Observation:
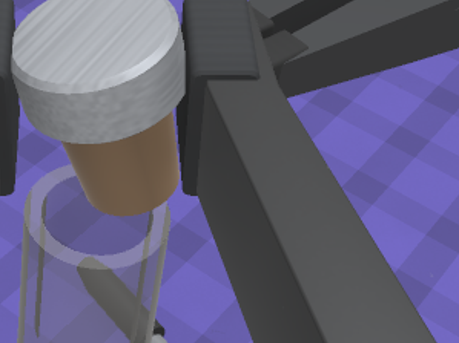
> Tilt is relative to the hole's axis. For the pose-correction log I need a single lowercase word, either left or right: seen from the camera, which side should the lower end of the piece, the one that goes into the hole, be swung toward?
left
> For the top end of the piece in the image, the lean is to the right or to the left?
left
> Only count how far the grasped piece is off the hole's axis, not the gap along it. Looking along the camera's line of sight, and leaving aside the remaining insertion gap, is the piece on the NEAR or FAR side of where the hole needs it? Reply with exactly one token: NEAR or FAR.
NEAR
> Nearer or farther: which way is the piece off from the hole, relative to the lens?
Nearer
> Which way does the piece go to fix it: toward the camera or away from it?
Away from the camera, 5.1 mm.
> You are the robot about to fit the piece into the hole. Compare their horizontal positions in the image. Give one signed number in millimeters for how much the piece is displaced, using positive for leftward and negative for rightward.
-5.2 mm
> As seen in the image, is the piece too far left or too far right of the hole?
Too far right
